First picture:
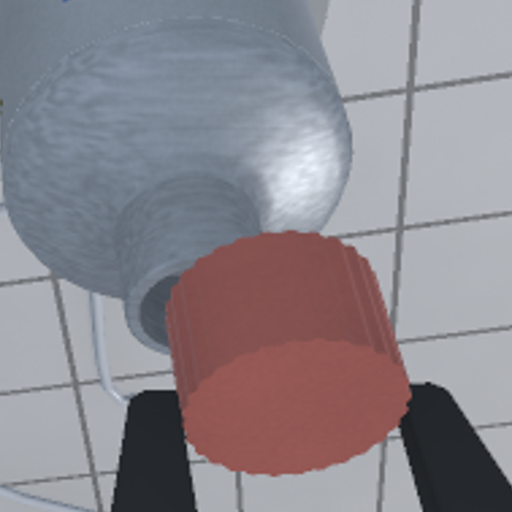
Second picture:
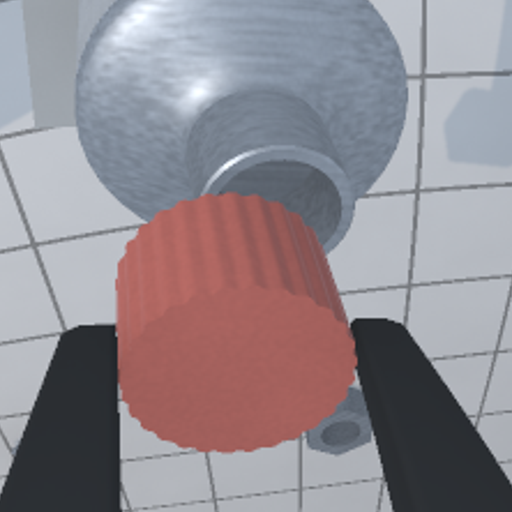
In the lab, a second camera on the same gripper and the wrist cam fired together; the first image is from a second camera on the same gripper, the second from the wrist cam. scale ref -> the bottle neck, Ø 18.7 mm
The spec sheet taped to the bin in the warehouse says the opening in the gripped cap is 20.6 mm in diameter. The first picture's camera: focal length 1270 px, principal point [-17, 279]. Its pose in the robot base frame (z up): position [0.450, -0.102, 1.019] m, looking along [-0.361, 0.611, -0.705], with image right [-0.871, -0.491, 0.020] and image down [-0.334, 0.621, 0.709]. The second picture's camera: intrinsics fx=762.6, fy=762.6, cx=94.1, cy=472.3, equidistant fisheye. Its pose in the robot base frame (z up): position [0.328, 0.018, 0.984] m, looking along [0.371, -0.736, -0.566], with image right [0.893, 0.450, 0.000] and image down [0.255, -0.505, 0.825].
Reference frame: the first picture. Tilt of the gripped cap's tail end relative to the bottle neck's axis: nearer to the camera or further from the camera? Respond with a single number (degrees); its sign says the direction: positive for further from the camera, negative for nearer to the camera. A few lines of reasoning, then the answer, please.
If it were straight, the gripped cap would be seen about 48° from end-on
It's seen about 50° from end-on
Its tail end leans 50 - 48 = 2° further from the camera, so its leading end points nearer to the camera
So: 2
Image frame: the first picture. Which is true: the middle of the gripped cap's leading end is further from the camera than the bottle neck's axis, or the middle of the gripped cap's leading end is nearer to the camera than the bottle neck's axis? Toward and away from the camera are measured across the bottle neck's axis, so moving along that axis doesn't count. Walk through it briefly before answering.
The first picture: leading end at [270, 304], bottle neck at [201, 309]
The second picture: leading end at [222, 281], bottle neck at [277, 215]
Let g be the gap along the axis, d the offset away from the first picture's camera, and s the offset to the right in the first picture
s ≈ 8.0 mm
In the first picture it looks 0.9 mm out along the axis: 0.74 g + 0.67 d - 0.02 s = 0.9
In the second picture it looks 5.7 mm out along the axis: 0.62 g - 0.79 d - 0.05 s = 5.7
Solving: g = 4.9 mm, d = -3.9 mm
So: nearer
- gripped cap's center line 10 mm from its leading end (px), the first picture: [285, 371]
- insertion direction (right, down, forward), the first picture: [-0.02, -0.71, 0.70]
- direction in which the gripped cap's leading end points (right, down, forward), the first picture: [-0.02, -0.73, 0.68]
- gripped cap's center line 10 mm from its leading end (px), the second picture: [233, 341]
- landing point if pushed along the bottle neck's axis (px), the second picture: [217, 254]
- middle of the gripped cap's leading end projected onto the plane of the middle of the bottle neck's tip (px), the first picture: [262, 274]
